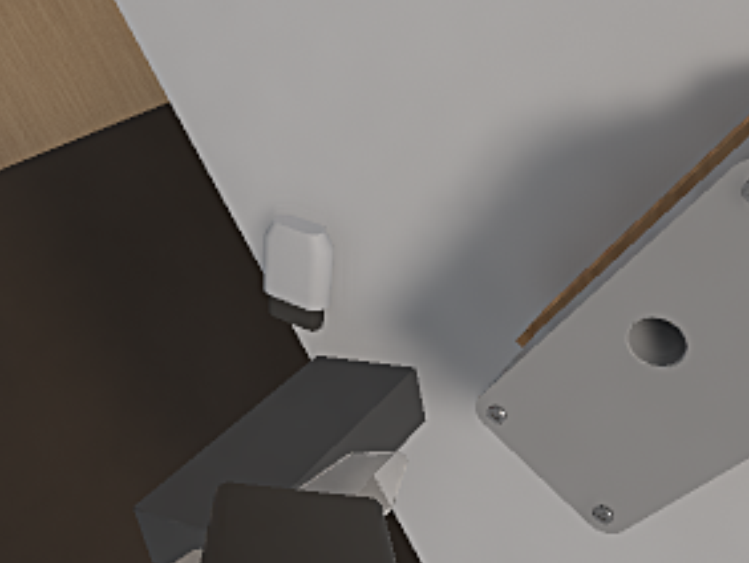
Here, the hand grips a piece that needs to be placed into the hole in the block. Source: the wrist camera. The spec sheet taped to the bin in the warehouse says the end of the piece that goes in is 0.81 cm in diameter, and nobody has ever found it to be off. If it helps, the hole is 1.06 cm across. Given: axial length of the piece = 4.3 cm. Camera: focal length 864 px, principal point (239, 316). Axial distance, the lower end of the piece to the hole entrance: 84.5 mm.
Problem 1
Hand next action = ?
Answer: Swing the piece's back end 4 degrees right and 7 degrees down in the image, pivoting on its tip. Move the piece 11.6 mm right and 24.4 mm down in the image. Then push it straight in.
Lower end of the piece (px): (400, 458)
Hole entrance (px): (655, 343)
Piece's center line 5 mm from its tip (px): (377, 476)
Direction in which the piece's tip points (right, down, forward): [0.68, -0.30, 0.67]
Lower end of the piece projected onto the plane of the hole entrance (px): (626, 214)
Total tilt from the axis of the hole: 8 degrees
